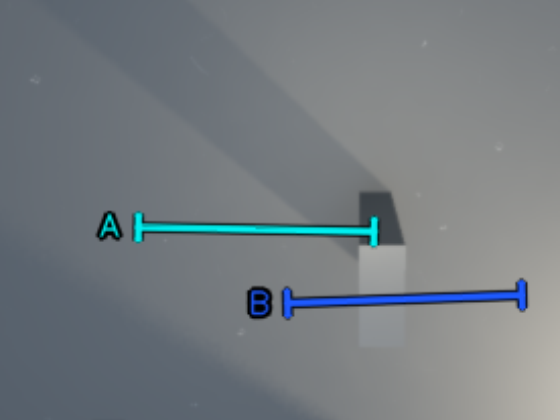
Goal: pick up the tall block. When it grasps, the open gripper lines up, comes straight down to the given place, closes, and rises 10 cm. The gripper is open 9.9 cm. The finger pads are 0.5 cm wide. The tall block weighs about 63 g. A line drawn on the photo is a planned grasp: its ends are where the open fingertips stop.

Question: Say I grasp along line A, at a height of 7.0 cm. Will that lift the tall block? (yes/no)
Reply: no
